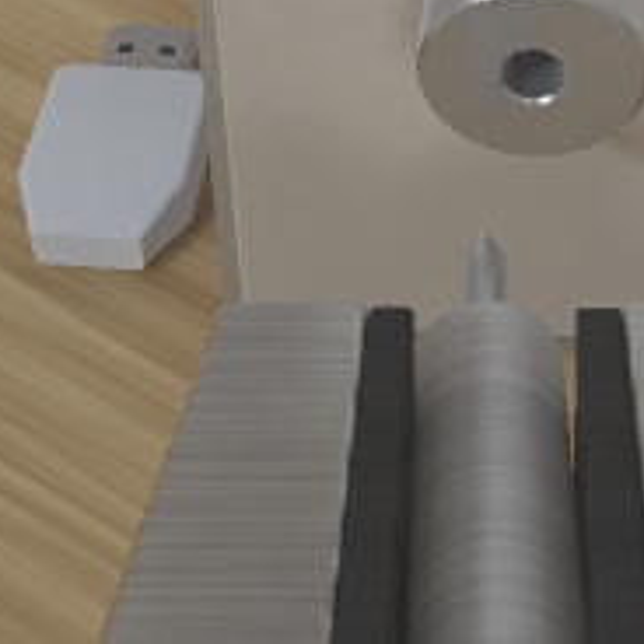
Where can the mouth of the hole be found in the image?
(533, 76)

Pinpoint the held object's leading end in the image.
(484, 233)

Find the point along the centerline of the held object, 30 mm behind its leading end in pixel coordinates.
(493, 514)

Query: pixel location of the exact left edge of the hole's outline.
(499, 74)

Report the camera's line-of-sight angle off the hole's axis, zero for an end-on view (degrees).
43°

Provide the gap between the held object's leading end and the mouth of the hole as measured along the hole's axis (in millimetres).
4.6 mm

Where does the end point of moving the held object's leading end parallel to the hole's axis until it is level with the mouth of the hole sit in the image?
(488, 178)

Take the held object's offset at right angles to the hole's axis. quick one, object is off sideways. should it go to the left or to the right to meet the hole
to the right

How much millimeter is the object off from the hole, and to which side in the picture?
2.4 mm to the left

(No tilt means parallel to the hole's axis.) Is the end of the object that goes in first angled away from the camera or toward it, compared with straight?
away

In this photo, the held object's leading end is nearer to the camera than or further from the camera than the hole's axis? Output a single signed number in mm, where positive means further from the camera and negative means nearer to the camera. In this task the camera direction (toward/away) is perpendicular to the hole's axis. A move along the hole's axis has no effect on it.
+9.0
